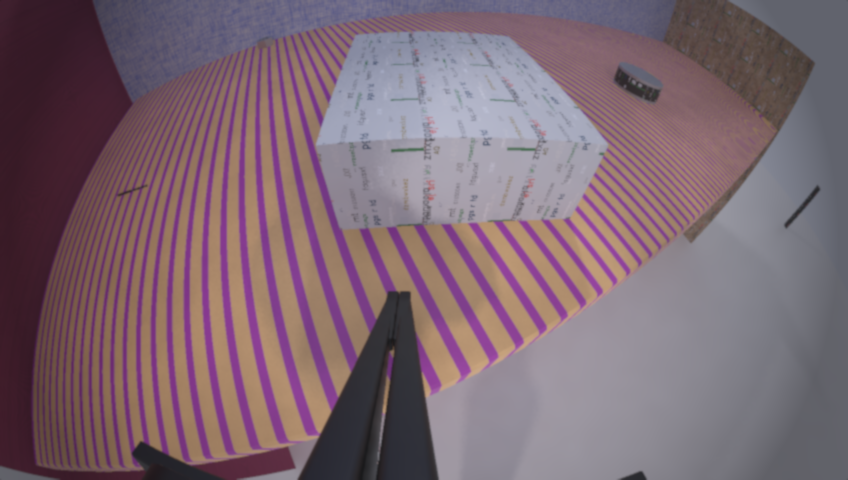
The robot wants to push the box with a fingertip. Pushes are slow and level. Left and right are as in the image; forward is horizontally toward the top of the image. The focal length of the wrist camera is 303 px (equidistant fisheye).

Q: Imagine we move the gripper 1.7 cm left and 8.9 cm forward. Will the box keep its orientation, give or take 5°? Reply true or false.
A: false
